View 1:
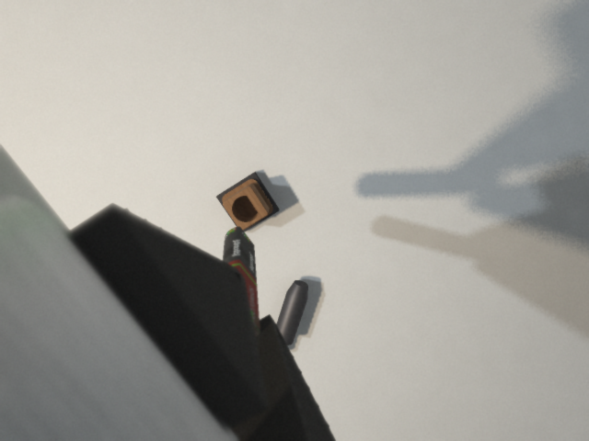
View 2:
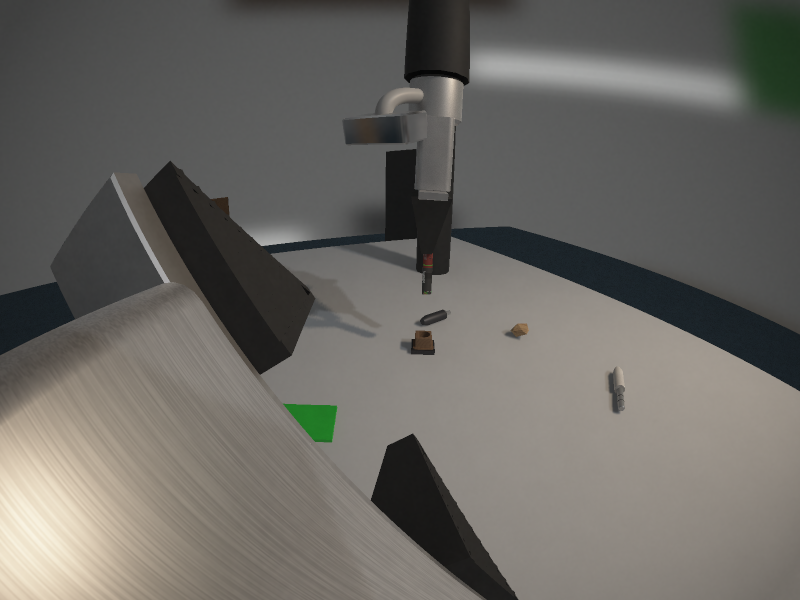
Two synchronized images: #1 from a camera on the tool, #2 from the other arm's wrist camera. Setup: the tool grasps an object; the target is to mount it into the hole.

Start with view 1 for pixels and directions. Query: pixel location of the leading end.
(240, 240)

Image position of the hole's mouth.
(245, 209)

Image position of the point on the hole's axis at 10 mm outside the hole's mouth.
(243, 213)

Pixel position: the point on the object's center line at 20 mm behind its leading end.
(239, 267)

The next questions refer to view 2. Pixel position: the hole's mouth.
(423, 334)

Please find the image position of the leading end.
(425, 293)

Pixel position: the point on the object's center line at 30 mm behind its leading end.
(426, 262)

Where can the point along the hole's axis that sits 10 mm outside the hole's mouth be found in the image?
(423, 325)

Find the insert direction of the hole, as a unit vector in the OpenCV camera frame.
[-0.02, 0.93, 0.37]

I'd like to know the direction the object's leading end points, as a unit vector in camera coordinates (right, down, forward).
[-0.03, 0.98, 0.19]

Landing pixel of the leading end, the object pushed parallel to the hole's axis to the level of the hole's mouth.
(423, 332)

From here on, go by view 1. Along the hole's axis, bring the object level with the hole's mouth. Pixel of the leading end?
(249, 214)

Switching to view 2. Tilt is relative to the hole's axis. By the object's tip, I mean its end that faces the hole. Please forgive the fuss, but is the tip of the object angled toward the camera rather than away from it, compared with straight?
Yes

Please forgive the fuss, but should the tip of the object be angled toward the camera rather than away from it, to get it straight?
No

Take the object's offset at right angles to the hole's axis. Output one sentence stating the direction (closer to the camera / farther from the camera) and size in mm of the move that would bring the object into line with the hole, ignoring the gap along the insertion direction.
Move it 3 mm closer to the camera.

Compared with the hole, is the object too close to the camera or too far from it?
Too far
